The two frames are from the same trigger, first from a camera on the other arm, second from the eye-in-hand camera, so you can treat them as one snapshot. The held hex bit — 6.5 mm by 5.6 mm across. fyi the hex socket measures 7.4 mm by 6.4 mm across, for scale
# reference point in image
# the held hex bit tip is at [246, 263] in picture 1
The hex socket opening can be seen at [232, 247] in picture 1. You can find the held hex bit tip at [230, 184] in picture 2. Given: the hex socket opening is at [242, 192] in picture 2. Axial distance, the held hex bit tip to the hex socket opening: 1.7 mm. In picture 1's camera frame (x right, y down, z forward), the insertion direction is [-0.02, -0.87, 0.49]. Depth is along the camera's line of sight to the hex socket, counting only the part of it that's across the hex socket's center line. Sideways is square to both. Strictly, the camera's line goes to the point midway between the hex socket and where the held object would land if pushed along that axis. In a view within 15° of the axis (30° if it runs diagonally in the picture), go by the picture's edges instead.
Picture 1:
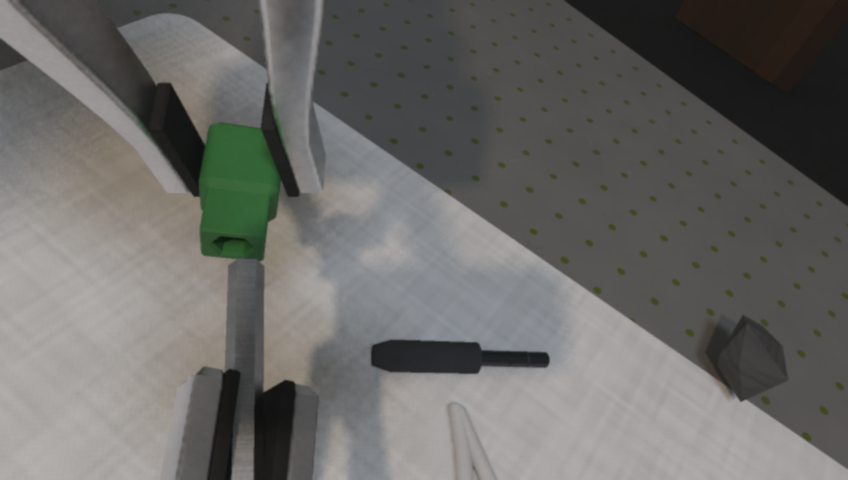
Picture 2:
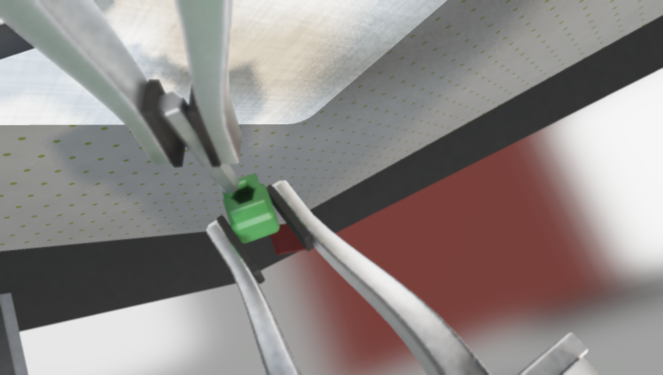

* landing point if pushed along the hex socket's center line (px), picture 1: [247, 255]
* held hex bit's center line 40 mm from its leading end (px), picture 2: [177, 113]
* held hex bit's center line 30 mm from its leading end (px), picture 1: [243, 426]
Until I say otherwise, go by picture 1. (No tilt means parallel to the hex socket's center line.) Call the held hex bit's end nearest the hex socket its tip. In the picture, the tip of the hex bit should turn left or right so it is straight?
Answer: right
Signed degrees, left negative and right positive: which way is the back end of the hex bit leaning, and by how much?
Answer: +5°
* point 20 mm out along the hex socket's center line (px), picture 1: [218, 351]
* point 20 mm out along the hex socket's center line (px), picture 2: [228, 160]
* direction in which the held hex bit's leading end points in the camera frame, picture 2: [0.12, 0.41, 0.91]
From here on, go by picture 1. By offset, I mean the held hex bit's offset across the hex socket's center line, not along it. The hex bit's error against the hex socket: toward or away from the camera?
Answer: Away
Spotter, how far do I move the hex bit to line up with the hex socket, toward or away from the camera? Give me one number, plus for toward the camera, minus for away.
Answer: +2.8 mm
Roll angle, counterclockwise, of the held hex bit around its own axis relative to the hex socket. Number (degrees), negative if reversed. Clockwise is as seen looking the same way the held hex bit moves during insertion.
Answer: 0
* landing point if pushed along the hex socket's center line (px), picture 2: [231, 187]
